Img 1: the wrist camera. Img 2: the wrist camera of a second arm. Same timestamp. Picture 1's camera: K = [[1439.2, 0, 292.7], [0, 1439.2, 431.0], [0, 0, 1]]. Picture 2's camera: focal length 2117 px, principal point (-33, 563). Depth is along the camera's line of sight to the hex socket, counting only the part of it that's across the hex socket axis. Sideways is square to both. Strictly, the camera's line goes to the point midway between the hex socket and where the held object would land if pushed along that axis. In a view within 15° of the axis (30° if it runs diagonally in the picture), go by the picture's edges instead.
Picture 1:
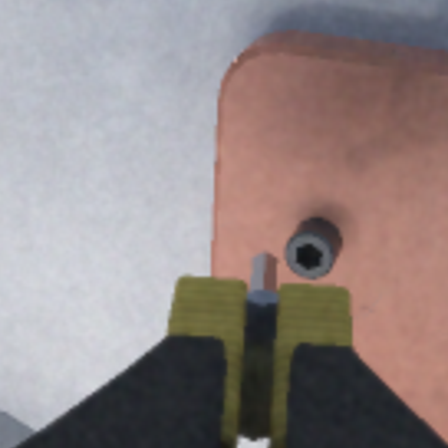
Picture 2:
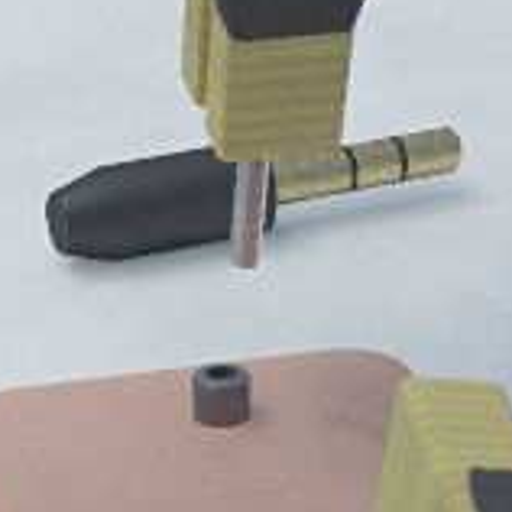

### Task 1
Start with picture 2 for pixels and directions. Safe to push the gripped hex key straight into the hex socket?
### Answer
Not yet. Swing the gripped hex key's tail end 4° left and 12° to the far side, pivoting on its tip. Shift the gripped hex key 2.4 mm left and 3.6 mm to the near side. Then guide it straight in.
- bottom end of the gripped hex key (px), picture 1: (264, 263)
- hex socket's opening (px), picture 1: (308, 256)
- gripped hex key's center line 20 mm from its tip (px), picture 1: (259, 345)
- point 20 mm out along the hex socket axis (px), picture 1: (267, 330)
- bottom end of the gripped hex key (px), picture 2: (244, 262)
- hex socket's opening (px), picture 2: (221, 373)
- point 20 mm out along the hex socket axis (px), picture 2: (220, 189)
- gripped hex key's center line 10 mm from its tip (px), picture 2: (251, 178)
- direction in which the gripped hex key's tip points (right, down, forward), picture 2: [0.02, 0.74, 0.68]
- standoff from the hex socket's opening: 10.7 mm
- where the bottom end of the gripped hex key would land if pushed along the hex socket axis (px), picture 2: (244, 358)
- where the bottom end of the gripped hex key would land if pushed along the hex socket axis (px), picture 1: (287, 227)
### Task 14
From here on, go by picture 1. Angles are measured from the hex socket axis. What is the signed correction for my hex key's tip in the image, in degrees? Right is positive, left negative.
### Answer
11°
